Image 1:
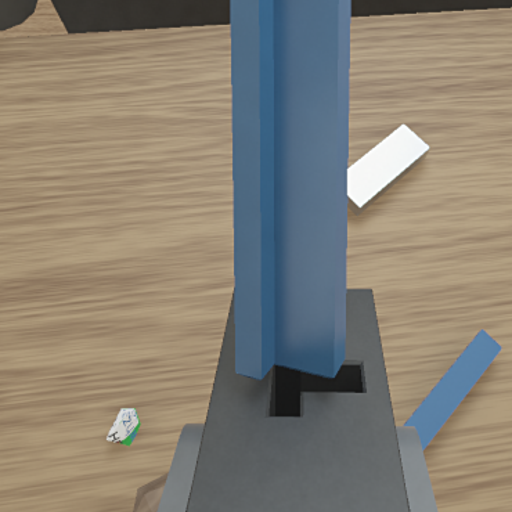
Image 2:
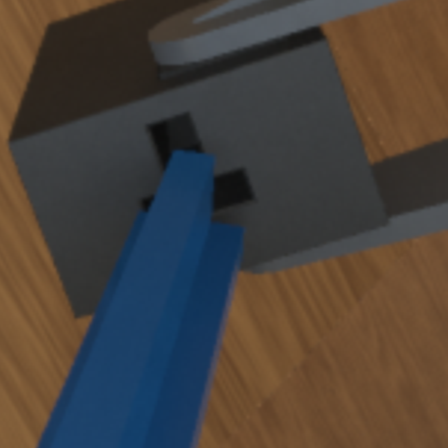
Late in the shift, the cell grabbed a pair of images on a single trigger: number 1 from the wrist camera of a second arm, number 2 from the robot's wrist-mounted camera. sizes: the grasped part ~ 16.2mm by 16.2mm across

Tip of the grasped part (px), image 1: [297, 363]
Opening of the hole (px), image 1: [317, 375]
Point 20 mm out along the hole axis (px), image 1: [320, 285]
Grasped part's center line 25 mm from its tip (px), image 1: [297, 230]
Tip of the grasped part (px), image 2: [193, 197]
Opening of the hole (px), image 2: [185, 169]
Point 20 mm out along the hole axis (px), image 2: [190, 223]
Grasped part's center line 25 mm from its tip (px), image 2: [162, 285]
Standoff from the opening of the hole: 2.7 mm
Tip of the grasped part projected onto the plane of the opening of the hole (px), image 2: [192, 190]
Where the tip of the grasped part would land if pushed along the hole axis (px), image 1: [297, 374]

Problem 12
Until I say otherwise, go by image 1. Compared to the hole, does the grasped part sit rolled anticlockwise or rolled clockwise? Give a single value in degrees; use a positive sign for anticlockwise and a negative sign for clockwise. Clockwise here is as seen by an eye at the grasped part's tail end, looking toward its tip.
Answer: -22.1

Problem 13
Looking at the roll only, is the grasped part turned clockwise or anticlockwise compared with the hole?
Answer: Clockwise

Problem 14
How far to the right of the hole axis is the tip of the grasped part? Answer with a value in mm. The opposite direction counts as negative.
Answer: -3.7

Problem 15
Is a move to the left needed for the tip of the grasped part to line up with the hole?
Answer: No

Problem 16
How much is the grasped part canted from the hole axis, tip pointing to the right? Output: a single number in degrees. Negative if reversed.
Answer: 1.2

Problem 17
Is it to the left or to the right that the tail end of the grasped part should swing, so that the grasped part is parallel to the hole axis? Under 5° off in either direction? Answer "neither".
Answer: neither

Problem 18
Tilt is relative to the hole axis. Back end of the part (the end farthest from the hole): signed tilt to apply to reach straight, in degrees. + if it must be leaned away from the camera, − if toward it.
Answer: -12.9°

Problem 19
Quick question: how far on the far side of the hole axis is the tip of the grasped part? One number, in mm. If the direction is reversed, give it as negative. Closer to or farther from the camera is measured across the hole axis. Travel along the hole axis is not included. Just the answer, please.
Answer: 0.1

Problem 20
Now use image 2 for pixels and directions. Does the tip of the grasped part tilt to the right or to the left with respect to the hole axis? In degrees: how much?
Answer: 12.3° right

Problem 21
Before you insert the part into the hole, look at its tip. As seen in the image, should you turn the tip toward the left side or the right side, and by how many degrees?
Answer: The left side, 12.3 degrees

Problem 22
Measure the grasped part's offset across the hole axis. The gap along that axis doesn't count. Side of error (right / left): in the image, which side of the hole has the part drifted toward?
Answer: Right
